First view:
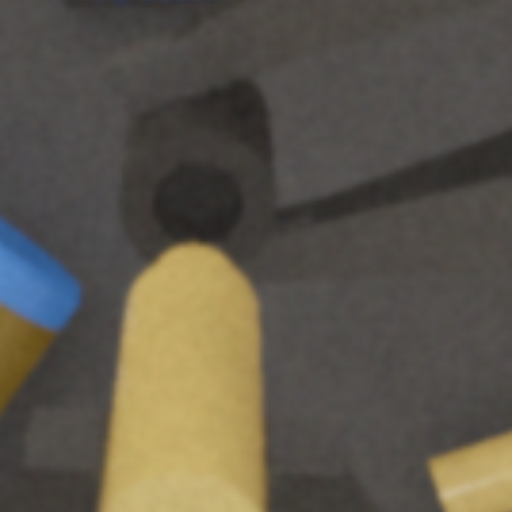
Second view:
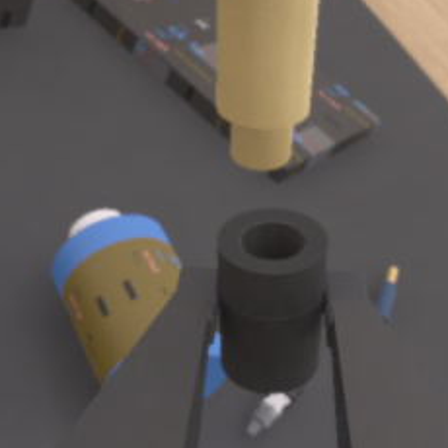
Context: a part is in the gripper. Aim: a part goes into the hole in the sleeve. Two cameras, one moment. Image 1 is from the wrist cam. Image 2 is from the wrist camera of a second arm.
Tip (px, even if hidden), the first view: (193, 283)
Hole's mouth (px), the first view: (198, 206)
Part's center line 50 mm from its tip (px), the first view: (185, 466)
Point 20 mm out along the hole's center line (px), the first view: (197, 263)
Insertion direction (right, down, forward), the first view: [0.00, -0.52, 0.85]
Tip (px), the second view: (260, 155)
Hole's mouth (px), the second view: (272, 239)
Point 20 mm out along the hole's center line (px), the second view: (274, 157)
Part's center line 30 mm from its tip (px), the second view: (267, 6)
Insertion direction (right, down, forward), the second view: [-0.02, 0.78, 0.63]
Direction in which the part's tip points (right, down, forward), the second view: [-0.05, 0.78, 0.62]
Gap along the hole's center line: 19 mm
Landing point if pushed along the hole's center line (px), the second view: (259, 234)
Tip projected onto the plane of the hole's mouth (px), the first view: (194, 226)
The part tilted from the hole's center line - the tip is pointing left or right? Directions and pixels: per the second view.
Left
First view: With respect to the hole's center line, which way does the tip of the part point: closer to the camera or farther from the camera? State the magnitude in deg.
Farther, 1 degree
